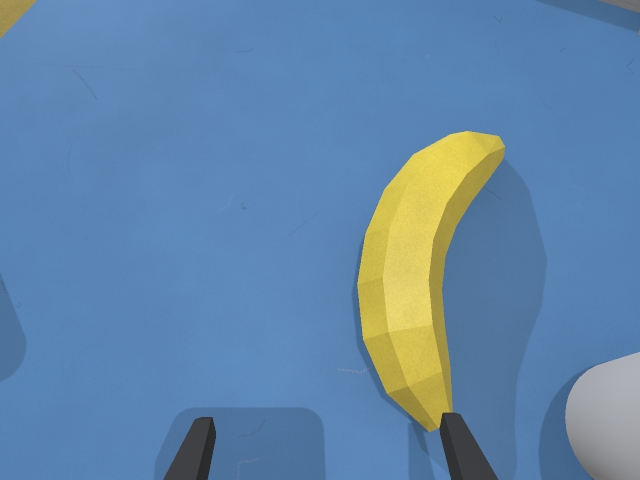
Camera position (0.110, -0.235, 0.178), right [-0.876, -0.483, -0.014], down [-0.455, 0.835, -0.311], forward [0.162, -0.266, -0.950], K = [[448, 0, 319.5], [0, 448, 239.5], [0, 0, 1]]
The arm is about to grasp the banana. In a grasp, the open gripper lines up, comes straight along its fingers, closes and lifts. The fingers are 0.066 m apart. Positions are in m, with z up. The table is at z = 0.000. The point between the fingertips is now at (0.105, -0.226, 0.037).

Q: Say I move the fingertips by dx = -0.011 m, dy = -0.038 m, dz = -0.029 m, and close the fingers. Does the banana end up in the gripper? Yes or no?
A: Yes

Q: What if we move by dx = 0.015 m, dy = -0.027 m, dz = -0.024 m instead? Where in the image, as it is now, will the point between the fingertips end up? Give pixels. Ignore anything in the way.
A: (325, 325)

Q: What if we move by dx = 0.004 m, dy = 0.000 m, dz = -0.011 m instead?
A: (315, 413)
